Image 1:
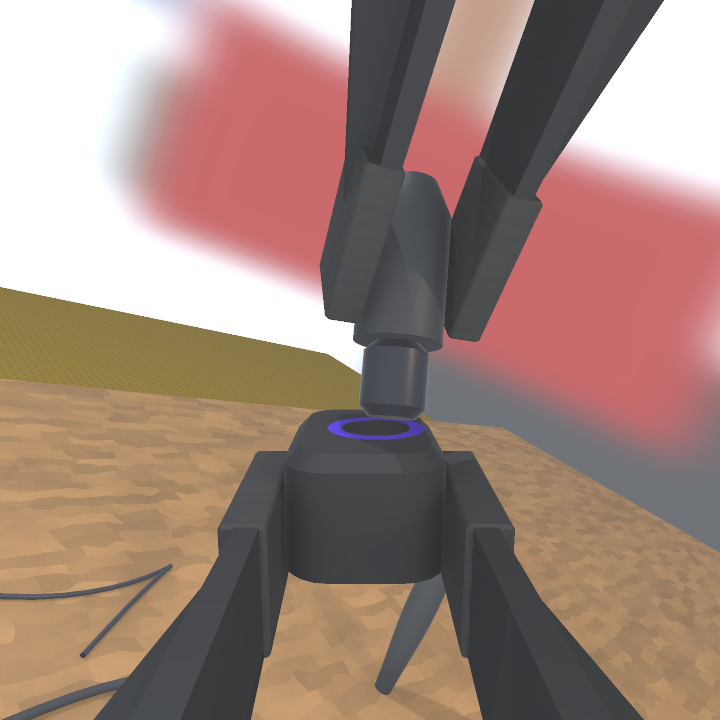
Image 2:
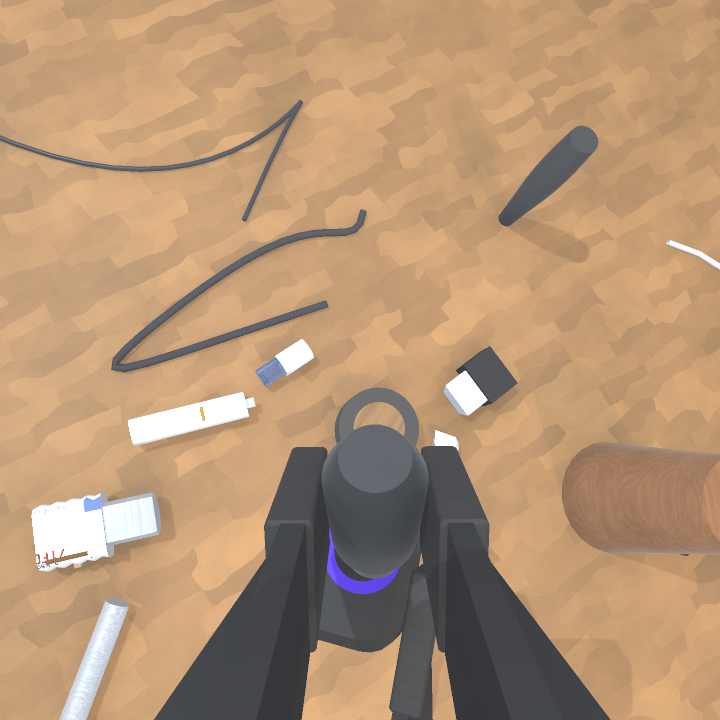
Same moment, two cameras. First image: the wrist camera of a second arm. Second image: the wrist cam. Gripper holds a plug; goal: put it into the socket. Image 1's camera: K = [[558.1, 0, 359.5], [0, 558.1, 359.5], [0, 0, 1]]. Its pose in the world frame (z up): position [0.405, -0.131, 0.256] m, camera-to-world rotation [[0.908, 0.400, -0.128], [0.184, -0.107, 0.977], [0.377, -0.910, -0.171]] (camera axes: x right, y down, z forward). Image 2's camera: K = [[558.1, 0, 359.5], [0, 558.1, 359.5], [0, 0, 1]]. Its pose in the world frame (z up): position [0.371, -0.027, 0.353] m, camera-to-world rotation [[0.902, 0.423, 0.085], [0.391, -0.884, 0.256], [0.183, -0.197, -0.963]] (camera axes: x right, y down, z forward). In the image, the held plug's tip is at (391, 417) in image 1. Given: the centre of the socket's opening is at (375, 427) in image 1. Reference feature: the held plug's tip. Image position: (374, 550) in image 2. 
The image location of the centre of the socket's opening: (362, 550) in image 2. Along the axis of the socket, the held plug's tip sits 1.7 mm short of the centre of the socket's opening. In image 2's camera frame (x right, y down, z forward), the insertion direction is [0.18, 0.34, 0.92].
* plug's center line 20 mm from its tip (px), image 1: (400, 312)
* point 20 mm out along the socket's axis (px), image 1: (376, 318)
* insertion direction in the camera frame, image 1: [0.00, 0.99, 0.11]
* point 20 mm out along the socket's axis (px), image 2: (343, 547)
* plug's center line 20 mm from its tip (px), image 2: (374, 518)
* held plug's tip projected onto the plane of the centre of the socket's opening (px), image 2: (375, 551)
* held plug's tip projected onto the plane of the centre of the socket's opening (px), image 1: (391, 427)
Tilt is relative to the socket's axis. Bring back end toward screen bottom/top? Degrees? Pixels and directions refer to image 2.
Toward screen bottom, 15°
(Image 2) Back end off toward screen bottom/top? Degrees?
Toward screen top, 15°
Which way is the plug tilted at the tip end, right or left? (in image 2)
Left
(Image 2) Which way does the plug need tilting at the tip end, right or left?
Right
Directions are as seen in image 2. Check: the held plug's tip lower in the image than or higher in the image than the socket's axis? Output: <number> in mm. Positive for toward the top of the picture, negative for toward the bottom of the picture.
0
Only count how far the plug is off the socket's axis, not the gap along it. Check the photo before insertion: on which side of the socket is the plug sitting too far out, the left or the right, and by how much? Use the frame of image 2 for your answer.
The right, 3 mm
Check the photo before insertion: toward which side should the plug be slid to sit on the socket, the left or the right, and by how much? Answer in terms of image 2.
The left, 3 mm
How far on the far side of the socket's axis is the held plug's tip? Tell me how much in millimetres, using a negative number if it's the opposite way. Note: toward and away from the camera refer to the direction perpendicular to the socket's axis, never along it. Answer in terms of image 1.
1
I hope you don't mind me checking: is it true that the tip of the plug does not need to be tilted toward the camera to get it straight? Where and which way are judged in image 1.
Yes
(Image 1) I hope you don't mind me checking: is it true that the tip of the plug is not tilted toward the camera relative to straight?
No
